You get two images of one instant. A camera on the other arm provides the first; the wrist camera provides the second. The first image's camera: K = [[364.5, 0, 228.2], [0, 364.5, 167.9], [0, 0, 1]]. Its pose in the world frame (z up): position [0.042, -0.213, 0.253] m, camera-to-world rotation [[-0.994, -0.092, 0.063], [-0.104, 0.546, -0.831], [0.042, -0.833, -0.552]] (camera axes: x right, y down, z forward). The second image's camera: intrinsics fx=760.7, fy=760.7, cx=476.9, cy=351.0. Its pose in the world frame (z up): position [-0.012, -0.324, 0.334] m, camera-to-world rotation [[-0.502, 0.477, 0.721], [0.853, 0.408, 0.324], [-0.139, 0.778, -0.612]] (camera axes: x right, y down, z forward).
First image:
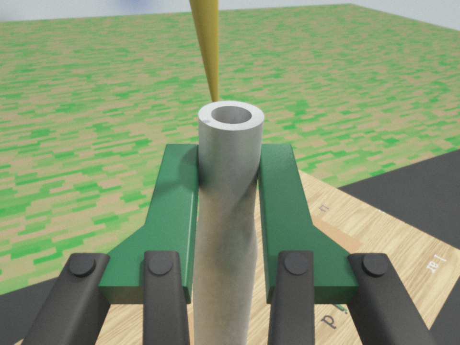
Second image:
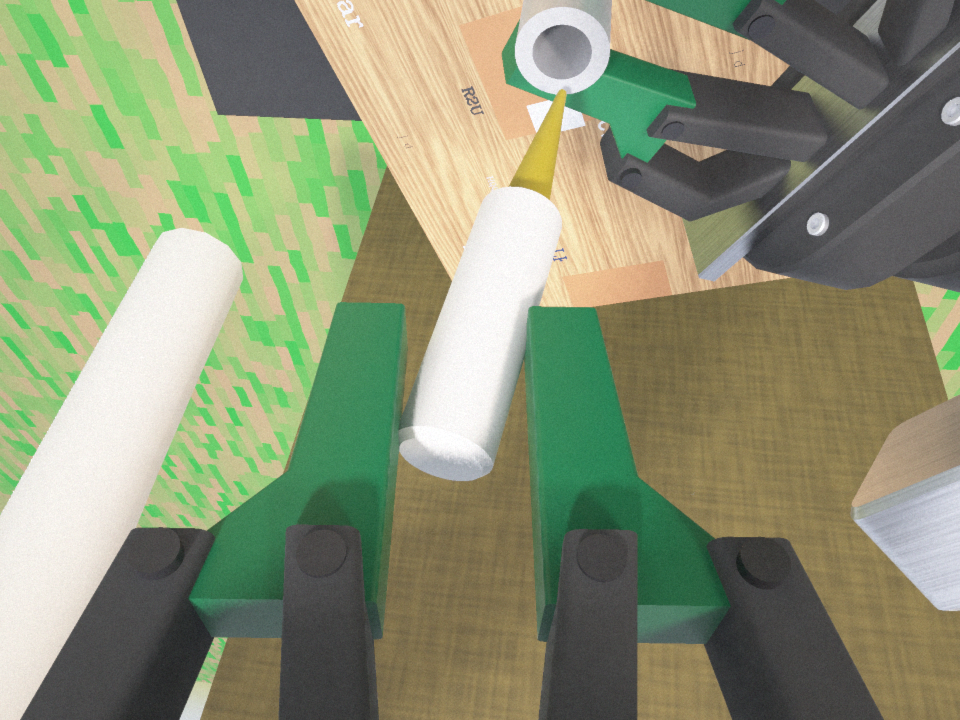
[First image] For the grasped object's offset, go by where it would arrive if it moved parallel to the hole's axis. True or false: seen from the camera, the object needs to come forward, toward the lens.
False
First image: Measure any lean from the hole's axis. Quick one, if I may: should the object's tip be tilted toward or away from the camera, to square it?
Away
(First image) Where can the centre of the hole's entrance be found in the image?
(231, 114)
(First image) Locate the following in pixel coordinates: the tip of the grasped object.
(215, 101)
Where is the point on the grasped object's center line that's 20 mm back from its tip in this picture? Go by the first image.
(204, 4)
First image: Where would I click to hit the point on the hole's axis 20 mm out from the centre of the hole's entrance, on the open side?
(235, 26)
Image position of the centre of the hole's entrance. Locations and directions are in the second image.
(561, 52)
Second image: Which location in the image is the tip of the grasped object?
(562, 92)
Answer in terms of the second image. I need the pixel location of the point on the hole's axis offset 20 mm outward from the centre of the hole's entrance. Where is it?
(553, 125)
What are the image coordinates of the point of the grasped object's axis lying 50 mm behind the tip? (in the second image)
(483, 330)
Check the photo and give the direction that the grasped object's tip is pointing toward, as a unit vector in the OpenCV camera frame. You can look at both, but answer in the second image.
[0.27, -0.81, 0.53]
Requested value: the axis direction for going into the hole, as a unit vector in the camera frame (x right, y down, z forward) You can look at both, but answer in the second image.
[0.13, -0.78, 0.61]
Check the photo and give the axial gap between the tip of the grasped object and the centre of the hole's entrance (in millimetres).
4.4 mm
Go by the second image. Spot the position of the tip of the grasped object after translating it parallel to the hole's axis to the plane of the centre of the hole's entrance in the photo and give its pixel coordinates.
(563, 78)
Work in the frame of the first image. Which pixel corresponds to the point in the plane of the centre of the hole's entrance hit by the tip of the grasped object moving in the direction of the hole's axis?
(214, 118)
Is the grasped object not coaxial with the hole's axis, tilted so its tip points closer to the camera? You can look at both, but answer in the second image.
Yes
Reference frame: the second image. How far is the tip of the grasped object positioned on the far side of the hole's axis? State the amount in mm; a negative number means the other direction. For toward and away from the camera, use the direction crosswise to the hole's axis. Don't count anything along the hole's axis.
4.6
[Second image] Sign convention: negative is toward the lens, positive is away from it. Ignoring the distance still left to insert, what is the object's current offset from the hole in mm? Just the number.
4.6
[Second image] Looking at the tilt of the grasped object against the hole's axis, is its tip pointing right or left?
Right
